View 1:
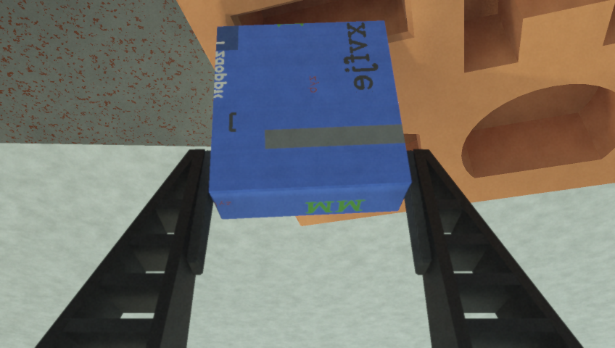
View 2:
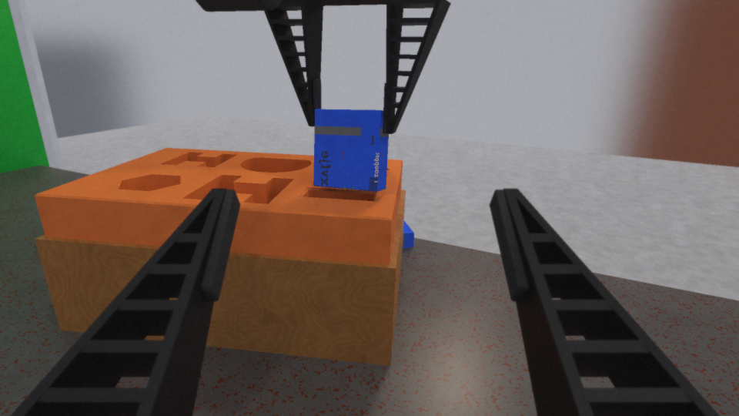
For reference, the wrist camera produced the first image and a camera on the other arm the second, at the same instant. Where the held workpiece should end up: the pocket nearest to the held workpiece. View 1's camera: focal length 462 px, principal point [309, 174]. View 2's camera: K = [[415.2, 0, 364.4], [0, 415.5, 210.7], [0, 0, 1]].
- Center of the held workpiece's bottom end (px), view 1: [301, 43]
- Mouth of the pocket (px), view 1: [324, 26]
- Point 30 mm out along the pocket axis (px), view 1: [327, 110]
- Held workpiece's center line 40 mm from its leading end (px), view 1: [309, 186]
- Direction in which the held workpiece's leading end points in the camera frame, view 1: [-0.05, -0.89, 0.45]
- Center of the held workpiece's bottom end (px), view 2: [349, 187]
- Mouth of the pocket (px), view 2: [339, 193]
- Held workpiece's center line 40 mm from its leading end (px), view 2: [352, 117]
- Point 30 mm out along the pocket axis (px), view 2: [339, 143]
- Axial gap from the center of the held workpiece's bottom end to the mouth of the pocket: 4.1 mm
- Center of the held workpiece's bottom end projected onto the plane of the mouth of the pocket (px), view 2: [349, 194]
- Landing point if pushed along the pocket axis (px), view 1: [301, 33]

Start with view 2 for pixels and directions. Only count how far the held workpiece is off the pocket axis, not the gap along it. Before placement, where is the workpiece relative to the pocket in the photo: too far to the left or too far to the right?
It's too far to the right.

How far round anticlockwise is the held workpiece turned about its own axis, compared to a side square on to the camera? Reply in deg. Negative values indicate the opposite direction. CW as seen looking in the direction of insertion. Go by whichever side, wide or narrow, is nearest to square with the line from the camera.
-24.0

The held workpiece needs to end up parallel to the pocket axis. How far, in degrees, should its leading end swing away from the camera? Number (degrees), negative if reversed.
+10.6

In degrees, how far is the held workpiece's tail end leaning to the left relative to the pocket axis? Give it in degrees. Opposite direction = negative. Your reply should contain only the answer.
-1.6

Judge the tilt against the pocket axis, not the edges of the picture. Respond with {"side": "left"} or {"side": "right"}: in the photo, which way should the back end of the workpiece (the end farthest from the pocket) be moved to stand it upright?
{"side": "left"}

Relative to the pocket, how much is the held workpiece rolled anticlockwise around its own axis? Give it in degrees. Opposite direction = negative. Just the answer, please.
-15.0

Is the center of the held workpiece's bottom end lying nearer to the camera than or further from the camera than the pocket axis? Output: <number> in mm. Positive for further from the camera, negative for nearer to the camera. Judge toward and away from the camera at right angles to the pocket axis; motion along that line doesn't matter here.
-0.6

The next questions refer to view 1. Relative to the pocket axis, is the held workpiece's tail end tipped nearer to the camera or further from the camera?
Further

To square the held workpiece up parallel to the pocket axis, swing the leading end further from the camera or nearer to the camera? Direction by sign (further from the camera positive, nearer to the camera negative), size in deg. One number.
+10.3
